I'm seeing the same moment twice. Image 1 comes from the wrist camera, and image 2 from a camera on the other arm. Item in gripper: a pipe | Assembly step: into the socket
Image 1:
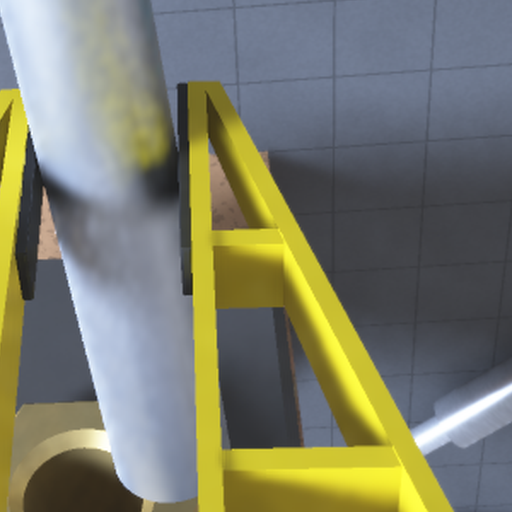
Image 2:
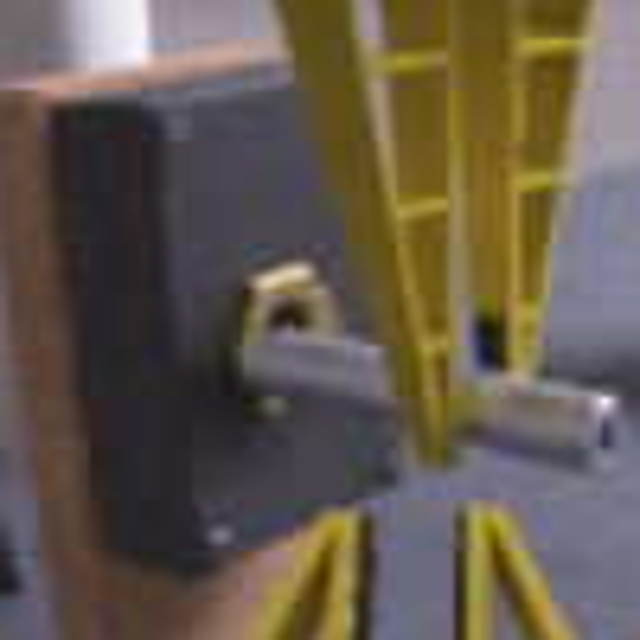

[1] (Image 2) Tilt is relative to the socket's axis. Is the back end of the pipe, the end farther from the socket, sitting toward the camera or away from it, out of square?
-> Away from it

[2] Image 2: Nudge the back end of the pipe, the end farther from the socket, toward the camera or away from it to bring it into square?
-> Toward the camera

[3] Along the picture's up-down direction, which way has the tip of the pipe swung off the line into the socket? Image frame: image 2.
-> Upward

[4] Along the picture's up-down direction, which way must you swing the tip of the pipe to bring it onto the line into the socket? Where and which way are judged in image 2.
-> Downward

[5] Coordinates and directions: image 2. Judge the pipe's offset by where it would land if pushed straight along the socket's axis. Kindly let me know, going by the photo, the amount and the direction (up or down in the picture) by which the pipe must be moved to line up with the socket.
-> Up, 4 mm

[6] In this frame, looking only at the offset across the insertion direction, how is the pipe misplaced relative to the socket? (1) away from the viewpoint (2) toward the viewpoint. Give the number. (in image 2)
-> 2

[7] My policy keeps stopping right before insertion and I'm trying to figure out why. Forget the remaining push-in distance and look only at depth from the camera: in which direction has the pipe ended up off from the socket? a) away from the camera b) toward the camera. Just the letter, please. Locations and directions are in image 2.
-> b

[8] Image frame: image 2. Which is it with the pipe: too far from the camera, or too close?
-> Too close to the camera, 9 mm.
